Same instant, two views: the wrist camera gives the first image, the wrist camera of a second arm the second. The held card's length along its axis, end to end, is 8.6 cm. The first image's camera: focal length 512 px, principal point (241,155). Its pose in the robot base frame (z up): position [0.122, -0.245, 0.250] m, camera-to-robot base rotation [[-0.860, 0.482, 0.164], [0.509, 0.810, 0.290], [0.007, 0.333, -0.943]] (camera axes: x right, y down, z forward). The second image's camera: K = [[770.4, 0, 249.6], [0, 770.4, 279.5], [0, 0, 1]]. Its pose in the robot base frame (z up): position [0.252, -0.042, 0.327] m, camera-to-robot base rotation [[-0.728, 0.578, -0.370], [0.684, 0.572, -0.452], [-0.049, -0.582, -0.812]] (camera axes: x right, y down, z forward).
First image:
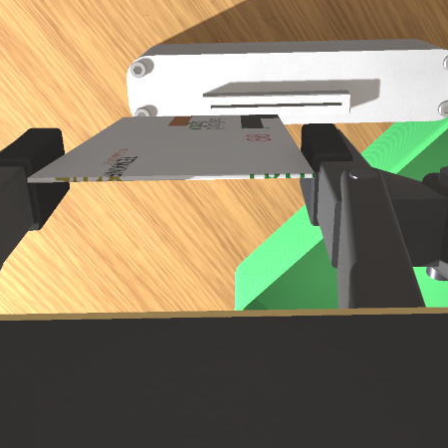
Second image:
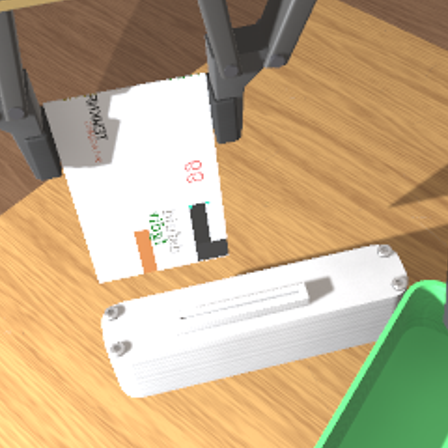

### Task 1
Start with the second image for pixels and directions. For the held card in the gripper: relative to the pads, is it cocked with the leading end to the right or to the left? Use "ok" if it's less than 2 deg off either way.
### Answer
ok

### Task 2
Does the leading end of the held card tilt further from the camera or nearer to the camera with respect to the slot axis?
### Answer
Nearer

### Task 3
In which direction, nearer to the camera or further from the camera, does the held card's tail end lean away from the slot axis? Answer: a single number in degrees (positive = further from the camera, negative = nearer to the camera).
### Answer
7
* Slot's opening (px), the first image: (276,105)
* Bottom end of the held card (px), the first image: (200,116)
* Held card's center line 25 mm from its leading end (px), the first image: (195,127)
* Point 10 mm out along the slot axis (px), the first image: (278,111)
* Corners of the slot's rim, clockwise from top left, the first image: (213,105), (339,102), (339,105), (213,108)
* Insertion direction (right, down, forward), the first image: [-0.01, -0.33, 0.94]
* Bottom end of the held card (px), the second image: (164,268)
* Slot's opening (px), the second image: (240,304)
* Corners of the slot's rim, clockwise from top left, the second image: (182,317), (296,290), (297,292), (183,319)
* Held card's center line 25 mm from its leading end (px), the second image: (154,224)
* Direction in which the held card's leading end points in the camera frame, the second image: [0.07, 0.68, 0.73]
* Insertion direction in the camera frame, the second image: [0.05, 0.58, 0.81]
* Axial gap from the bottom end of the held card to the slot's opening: 32 mm
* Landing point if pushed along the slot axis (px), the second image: (174,311)
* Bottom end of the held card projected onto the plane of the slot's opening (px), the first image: (206,96)
